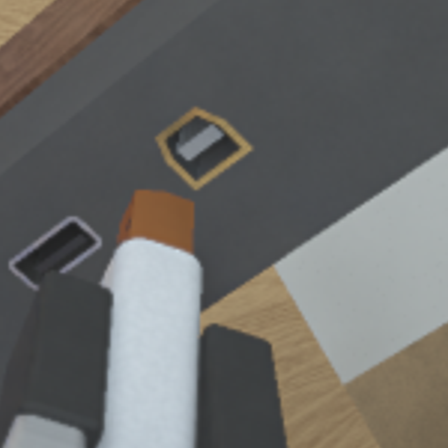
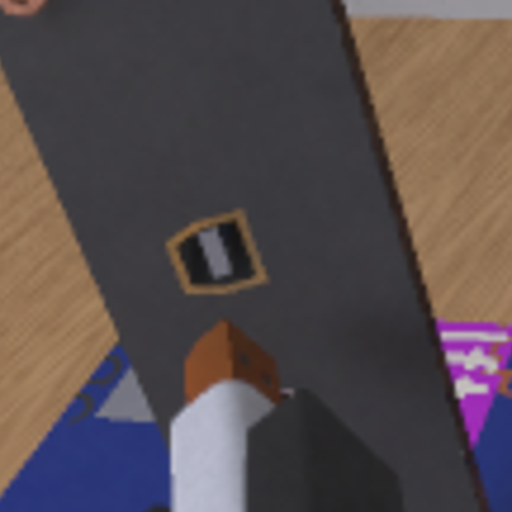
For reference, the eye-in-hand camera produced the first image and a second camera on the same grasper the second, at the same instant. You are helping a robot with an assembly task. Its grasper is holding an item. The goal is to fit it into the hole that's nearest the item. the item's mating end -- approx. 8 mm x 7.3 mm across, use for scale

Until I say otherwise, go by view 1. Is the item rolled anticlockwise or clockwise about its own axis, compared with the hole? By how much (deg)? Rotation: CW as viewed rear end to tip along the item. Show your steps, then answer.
Across its tip, its midline runs from (128, 206) to (182, 224)
Matched to the hole, that would run from (135, 197) to (175, 232)
So it's rolled about 26° anticlockwise
Answer: 26 deg anticlockwise
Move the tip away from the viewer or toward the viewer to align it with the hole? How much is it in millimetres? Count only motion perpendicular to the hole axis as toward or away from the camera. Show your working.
View 1: tip at (155, 215), hole at (199, 146)
View 2: tip at (226, 357), hole at (215, 256)
Let g be the gap along the axis, d the offset away from view 1's camera, and s the offset to the right in view 1
s ≈ -4.3 mm
In view 1 it looks 9.2 mm out along the axis: 0.53 g + 0.85 d + 0.02 s = 9.2
In view 2 it looks 0.9 mm across the axis (right is positive): 0.83 d + 0.55 s = 0.9
Solving: g = 11.2 mm, d = 3.9 mm
Answer: 3.9 mm toward
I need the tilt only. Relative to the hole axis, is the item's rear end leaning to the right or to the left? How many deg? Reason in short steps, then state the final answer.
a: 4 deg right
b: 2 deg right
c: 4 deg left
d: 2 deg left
Tip at (155, 215)
30 mm back along its center line: (137, 401)
If it were straight, that would be at (124, 392)
The difference has a component of 13.5 px to the right
At about 10.04 px/mm, that's 13.5 / 10.04 = 1.3 mm
Its rear end leans asin(1.3 / 30) = 2° that way, so its tip points to the left
Answer: b
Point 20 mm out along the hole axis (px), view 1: (188, 238)
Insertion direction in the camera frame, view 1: [0.09, -0.42, 0.90]
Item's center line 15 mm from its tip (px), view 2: (237, 449)
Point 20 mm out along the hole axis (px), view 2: (217, 366)
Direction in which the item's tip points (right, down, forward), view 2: [-0.11, -0.42, 0.90]
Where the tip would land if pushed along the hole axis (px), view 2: (224, 298)
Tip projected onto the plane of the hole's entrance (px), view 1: (164, 166)
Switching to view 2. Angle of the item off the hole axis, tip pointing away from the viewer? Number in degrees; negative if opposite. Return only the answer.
1
